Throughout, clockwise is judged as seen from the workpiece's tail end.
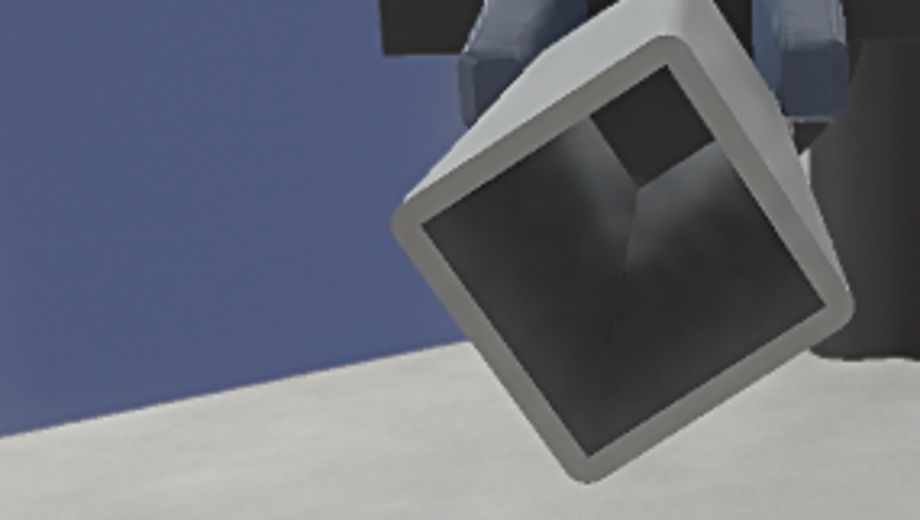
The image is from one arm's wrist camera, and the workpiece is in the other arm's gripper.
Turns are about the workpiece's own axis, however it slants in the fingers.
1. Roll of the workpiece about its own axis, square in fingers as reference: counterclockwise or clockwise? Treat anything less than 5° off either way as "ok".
clockwise
